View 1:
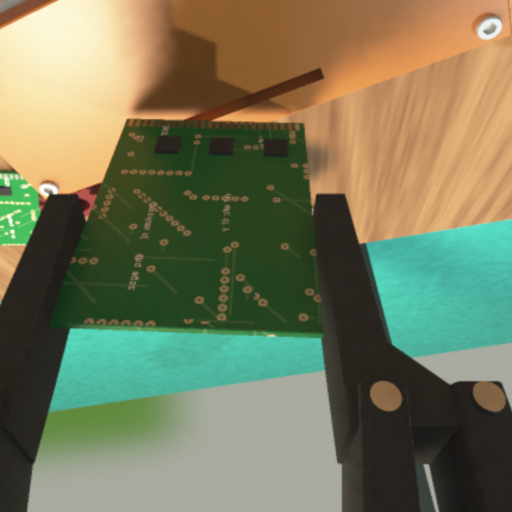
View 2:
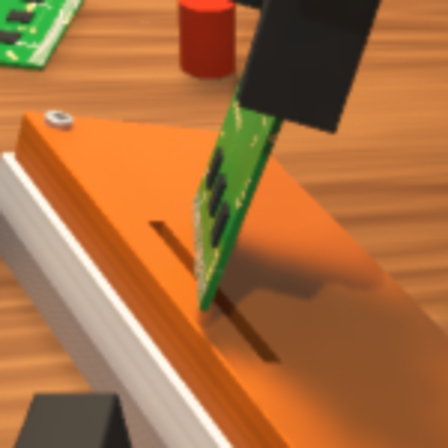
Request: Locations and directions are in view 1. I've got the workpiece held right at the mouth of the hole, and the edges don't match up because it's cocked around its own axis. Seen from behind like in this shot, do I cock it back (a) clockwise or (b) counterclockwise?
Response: b
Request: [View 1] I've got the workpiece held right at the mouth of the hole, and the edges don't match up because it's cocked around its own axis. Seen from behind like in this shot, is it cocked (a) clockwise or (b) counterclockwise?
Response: a
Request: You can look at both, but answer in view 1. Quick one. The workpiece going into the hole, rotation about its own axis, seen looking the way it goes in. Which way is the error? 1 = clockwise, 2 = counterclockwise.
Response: 1
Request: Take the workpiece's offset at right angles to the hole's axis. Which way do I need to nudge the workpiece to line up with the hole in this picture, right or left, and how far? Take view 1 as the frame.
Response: Right, 5.3 mm
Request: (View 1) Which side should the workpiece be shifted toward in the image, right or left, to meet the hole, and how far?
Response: Right, 5.3 mm
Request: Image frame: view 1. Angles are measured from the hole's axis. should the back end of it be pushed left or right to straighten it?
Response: right
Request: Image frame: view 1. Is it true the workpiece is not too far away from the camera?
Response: No
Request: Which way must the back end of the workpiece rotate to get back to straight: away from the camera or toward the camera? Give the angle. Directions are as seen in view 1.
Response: Away from the camera, 5°
